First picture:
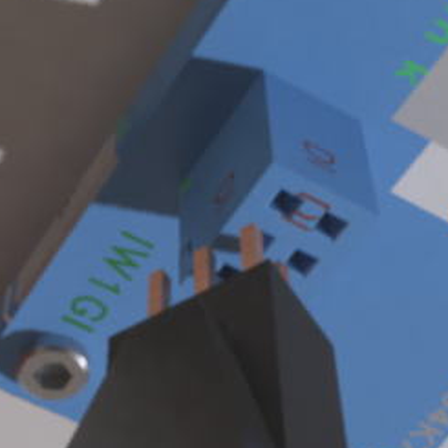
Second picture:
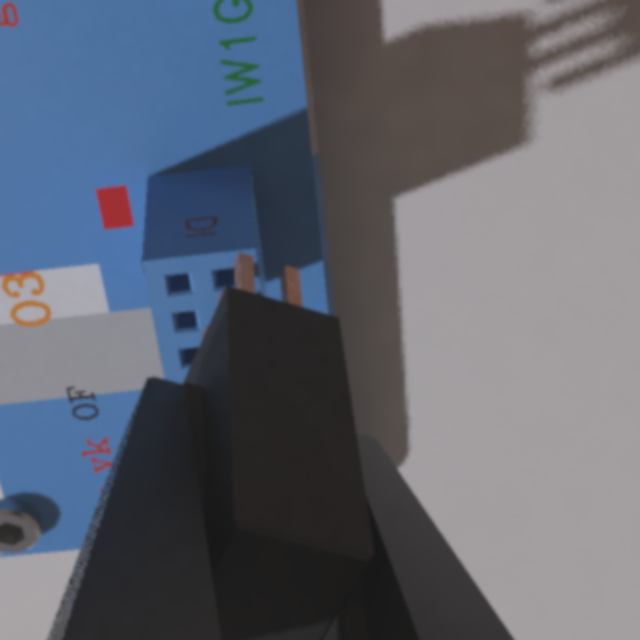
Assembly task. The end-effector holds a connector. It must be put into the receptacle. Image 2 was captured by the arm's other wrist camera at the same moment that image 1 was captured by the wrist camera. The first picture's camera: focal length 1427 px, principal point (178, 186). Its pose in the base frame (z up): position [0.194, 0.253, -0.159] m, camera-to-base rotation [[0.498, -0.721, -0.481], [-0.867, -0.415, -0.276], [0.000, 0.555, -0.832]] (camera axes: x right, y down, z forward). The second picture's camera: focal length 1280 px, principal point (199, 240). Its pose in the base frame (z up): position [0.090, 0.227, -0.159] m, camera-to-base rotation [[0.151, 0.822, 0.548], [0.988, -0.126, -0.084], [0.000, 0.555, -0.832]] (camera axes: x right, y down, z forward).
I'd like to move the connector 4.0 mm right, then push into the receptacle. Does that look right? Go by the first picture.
Not yet. Roll the connector 27° counterclockwise, as seen from its rear end. Then make that move, and slide it straight in.
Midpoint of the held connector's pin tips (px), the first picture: (218, 272)
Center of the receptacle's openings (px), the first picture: (277, 252)
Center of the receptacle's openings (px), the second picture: (209, 319)
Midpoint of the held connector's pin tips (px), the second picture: (249, 303)
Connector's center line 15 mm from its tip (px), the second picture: (257, 444)
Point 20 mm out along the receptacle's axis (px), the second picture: (211, 512)
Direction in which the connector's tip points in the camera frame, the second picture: [0.00, -0.55, 0.83]
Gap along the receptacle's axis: 1.7 mm
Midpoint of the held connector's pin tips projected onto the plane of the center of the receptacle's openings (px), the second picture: (248, 289)
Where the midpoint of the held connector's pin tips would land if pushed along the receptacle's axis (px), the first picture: (217, 256)
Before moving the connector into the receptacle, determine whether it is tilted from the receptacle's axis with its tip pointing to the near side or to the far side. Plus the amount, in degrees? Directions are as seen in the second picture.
0°
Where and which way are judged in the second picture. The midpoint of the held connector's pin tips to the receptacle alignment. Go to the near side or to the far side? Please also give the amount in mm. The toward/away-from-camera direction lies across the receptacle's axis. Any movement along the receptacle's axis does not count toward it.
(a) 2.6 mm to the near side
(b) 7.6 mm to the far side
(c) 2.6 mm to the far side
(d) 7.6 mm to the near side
c
